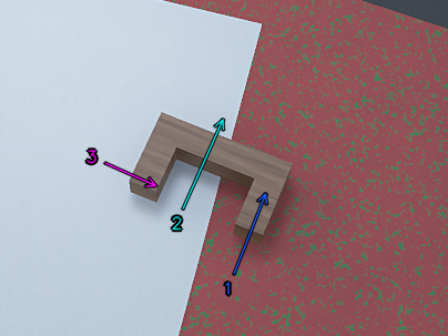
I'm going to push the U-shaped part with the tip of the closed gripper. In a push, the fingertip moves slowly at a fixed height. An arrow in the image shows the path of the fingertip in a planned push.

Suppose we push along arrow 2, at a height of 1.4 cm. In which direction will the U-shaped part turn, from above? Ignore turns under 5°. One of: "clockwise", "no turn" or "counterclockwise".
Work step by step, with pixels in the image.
The push goes from (182, 209) to (222, 119).
In the image, it goes mostly up.
The center of mass is at (213, 170).
The push's line passes left of the center of mass.
Pushing up, left of the center of mass, turns it clockwise.
Answer: clockwise
